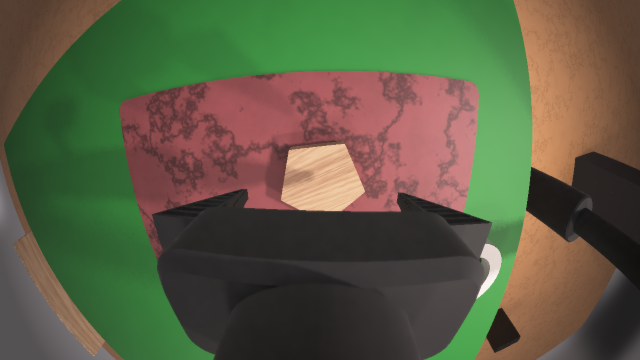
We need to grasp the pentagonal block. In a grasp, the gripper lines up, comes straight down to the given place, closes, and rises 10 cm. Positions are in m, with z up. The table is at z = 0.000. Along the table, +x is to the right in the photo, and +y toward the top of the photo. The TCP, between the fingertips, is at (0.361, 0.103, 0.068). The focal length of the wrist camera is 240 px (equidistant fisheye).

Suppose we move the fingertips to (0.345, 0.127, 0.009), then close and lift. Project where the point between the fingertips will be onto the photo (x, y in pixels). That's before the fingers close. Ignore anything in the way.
(305, 146)

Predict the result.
It slips out as the fingers close.
